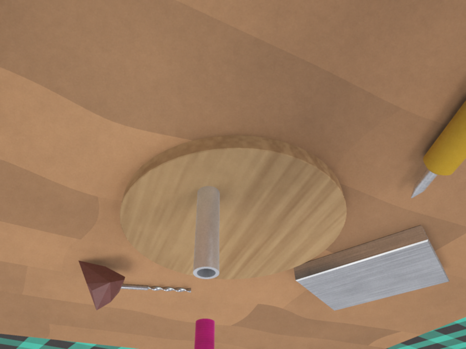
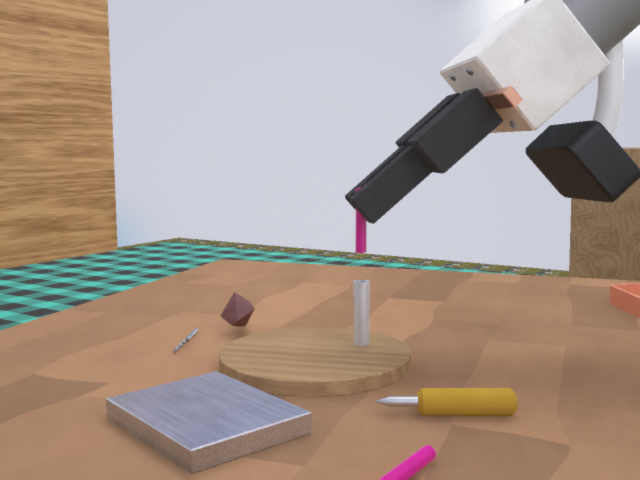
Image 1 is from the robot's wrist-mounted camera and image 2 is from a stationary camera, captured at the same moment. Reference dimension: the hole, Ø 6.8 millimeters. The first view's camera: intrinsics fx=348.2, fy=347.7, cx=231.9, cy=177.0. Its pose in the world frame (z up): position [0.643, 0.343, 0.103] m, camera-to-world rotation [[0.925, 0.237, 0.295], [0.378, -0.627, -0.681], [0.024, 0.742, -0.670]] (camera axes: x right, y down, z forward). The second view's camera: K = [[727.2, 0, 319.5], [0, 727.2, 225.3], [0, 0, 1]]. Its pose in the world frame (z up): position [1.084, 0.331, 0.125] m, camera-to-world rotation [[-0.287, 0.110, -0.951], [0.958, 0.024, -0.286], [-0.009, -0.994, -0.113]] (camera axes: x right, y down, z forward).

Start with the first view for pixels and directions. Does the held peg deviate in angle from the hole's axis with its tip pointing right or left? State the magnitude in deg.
0°

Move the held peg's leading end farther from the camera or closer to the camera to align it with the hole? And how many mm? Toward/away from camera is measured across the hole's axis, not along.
Closer, 0.2 mm

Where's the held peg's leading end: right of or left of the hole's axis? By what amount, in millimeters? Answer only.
Right, 0.1 mm

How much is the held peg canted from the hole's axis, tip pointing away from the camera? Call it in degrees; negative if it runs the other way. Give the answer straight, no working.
0
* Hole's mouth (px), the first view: (206, 273)
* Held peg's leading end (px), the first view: (205, 322)
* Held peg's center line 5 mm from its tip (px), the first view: (204, 338)
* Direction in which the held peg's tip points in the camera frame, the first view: [-0.02, -0.74, 0.68]
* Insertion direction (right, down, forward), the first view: [-0.02, -0.74, 0.67]
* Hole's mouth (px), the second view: (361, 281)
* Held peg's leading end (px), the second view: (360, 252)
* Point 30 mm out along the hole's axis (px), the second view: (361, 229)
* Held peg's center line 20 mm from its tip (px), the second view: (361, 217)
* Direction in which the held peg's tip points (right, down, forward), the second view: [0.00, 0.99, 0.11]
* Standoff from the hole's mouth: 17.1 mm
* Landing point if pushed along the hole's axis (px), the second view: (361, 281)
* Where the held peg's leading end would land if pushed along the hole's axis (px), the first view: (206, 273)
